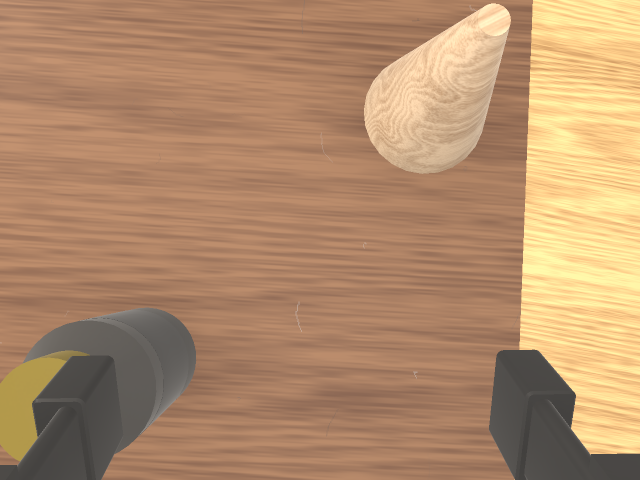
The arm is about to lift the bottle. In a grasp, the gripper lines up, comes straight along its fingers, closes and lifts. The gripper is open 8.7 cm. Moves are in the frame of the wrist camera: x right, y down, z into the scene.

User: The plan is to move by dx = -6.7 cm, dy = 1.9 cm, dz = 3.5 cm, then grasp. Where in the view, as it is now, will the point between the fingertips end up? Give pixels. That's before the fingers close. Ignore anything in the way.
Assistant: (84, 426)

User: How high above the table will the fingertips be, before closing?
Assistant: 6.5 cm

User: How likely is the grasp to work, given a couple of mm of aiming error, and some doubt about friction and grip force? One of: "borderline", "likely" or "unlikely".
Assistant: likely

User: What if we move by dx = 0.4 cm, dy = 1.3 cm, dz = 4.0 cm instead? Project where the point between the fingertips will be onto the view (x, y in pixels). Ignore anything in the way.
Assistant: (322, 400)

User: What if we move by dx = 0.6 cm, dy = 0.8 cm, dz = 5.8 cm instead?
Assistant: (329, 369)

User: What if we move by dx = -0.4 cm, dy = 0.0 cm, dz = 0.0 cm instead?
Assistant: (290, 395)

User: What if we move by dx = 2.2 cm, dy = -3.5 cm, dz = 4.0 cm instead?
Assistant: (382, 243)
